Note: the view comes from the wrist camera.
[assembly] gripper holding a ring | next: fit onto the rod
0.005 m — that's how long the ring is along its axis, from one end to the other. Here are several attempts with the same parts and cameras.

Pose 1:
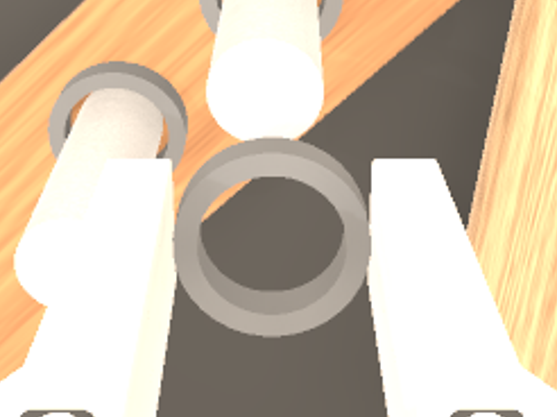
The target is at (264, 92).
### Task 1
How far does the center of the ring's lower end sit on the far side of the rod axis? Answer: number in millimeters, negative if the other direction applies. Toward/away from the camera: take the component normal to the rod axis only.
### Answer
17.8
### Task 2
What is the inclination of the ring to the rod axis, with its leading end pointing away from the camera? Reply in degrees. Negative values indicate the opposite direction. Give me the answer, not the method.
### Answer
6
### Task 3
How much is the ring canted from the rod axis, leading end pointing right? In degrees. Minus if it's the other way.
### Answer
-1

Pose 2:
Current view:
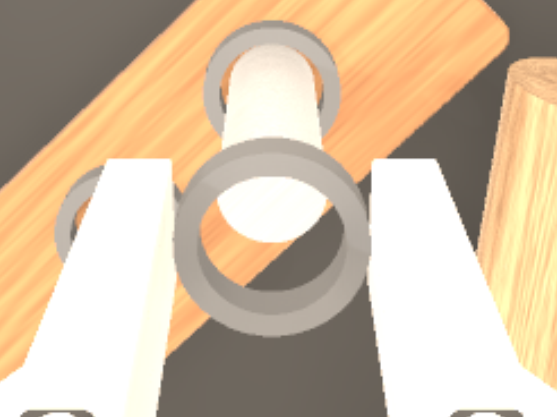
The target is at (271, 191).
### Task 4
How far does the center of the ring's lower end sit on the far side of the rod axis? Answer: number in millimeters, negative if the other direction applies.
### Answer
0.0
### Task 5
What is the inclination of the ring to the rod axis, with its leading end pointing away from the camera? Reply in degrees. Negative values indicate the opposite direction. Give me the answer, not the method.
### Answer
0
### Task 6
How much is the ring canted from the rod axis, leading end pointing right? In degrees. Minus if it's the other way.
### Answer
0

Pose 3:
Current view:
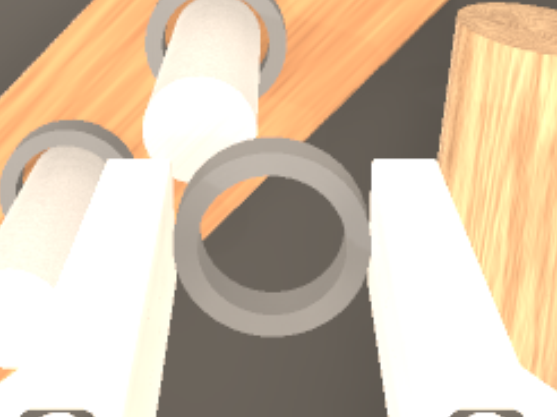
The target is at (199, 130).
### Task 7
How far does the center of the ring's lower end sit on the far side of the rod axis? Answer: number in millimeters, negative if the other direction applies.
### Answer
10.3
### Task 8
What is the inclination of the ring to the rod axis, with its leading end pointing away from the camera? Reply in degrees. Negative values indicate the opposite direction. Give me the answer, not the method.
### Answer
0
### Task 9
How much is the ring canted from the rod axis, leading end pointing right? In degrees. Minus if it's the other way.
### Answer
1

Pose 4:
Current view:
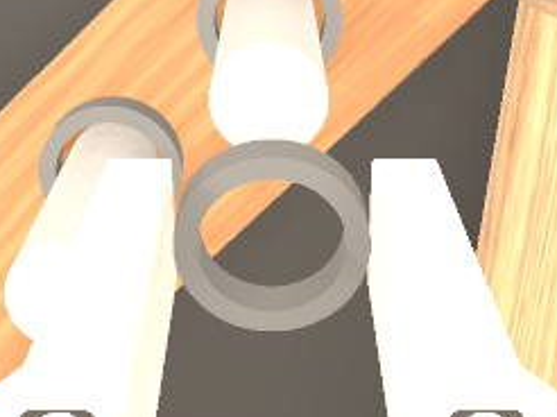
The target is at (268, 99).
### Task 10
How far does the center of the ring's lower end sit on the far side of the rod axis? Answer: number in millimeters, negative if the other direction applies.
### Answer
18.3
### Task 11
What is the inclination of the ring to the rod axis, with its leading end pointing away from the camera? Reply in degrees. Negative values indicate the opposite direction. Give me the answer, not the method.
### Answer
-5
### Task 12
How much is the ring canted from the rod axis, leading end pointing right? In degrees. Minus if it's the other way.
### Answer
0

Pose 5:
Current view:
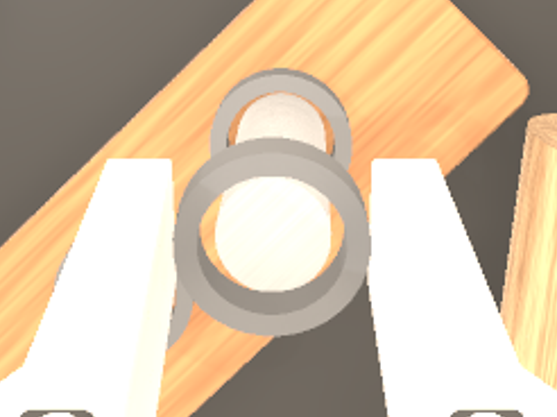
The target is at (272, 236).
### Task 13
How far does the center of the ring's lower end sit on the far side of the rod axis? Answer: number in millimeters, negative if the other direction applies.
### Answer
-3.1
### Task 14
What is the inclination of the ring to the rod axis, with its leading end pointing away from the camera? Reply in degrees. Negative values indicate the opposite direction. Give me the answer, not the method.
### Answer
-6
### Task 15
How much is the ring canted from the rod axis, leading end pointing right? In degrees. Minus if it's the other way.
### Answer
-3

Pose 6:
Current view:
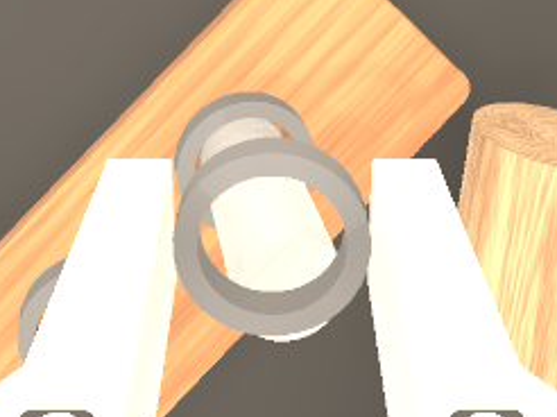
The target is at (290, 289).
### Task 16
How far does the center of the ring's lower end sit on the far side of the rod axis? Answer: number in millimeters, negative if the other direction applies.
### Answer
-13.8
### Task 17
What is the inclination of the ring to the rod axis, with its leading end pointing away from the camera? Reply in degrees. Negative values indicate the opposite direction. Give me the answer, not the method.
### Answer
4
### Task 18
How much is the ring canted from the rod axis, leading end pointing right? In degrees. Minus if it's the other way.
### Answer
11

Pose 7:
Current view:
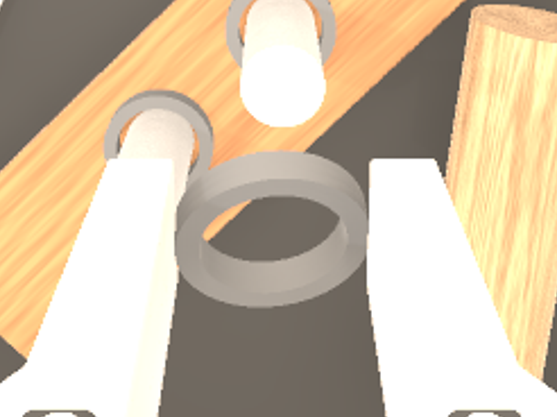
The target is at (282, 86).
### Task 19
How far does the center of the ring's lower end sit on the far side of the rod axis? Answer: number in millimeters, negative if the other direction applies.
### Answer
0.3
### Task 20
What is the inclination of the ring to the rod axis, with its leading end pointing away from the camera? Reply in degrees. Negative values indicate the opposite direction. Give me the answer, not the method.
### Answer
-23
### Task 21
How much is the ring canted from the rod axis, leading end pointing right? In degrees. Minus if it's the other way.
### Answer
-5

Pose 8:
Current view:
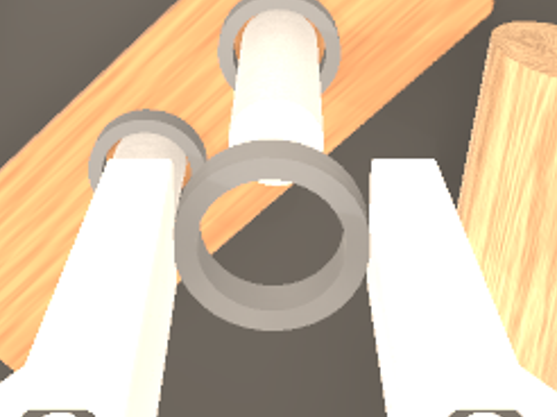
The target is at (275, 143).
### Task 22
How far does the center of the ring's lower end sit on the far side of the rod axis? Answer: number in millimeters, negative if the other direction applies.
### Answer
-5.2
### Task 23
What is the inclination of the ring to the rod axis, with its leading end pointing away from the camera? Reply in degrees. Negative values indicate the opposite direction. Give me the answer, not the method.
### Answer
0
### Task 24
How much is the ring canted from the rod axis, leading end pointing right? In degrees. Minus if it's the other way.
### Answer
0
